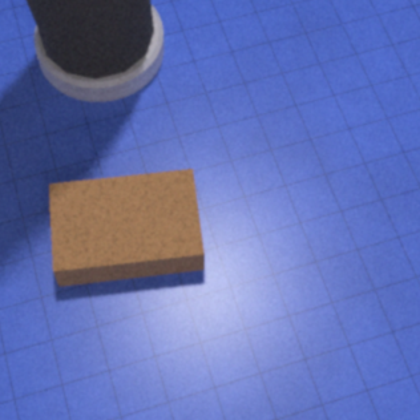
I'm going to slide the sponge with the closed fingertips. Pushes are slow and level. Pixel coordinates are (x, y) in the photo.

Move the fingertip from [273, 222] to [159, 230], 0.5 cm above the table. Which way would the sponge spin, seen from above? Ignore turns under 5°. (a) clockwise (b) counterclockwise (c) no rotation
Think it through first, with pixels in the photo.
In the photo, it goes mostly left.
The center of mass is at [126, 227]. Projected to the push's height, it's at [127, 232].
The push's line passes through the center of mass.
Pushing left, through the center of mass, slides it with almost no turn.
Answer: c
